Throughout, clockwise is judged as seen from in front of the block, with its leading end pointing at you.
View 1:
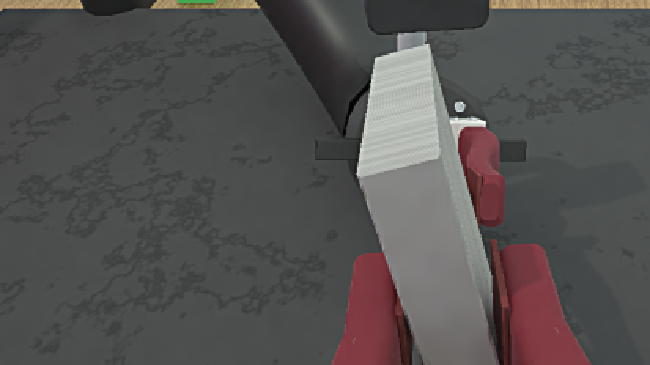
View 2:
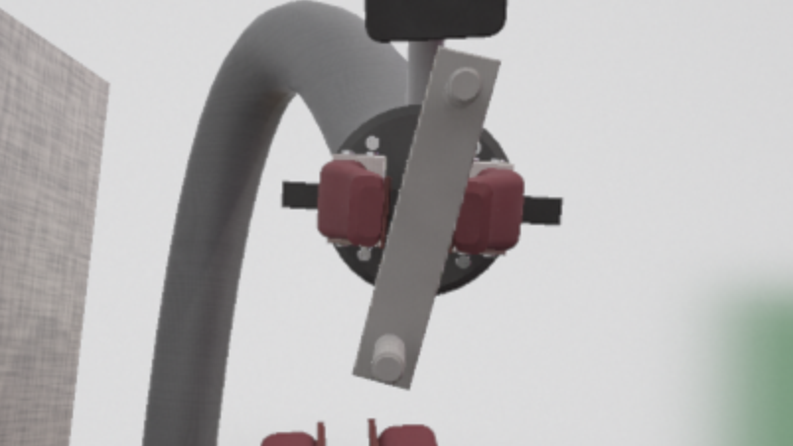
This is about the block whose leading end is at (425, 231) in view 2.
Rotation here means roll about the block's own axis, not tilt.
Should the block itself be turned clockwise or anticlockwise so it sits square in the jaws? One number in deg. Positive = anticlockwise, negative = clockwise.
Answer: 10
